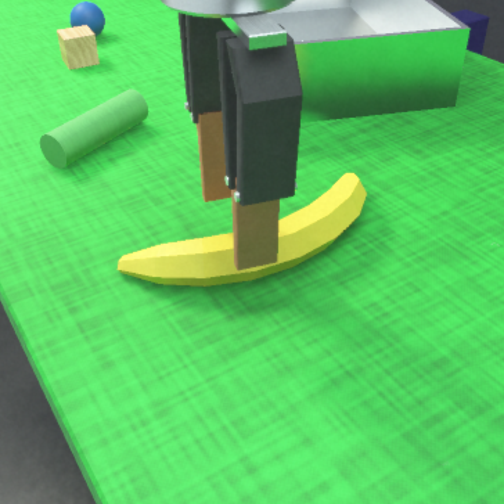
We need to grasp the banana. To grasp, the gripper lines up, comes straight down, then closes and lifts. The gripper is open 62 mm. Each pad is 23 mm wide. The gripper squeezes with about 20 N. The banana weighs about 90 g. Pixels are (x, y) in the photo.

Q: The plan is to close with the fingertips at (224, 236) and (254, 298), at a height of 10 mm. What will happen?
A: It's held firmly, and lifts cleanly.
